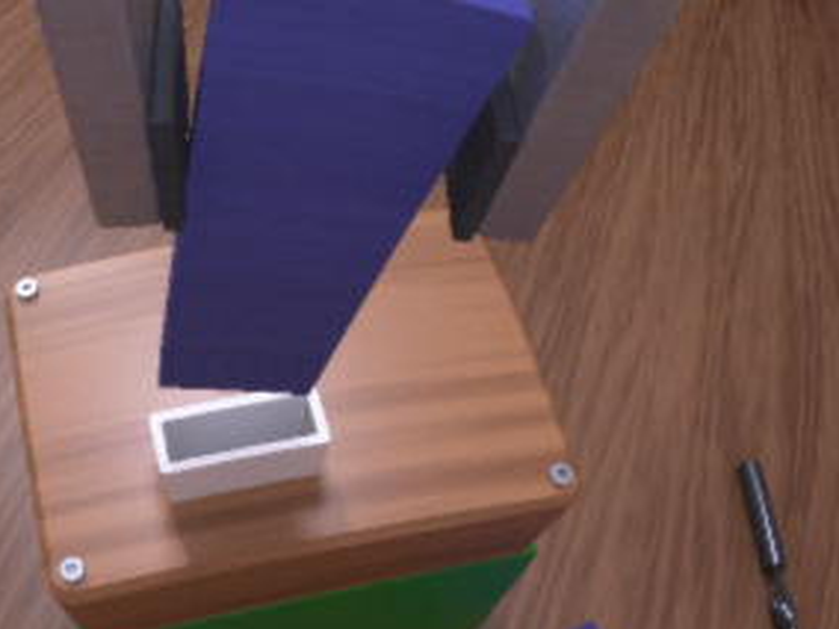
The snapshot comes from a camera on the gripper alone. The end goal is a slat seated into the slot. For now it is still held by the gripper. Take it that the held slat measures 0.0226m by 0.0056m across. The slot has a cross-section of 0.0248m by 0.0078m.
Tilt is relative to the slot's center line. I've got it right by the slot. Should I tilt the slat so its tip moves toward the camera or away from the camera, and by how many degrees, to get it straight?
Tip toward the camera, 5°
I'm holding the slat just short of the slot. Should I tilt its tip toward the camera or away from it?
Toward the camera.
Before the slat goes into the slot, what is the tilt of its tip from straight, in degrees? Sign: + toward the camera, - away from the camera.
-5°
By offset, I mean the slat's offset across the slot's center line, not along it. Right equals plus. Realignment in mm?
1 mm
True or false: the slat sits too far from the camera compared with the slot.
True
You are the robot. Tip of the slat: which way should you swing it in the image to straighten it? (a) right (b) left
a
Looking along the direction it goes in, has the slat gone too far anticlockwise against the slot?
No
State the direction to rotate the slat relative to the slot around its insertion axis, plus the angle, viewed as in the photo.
counterclockwise, 12°
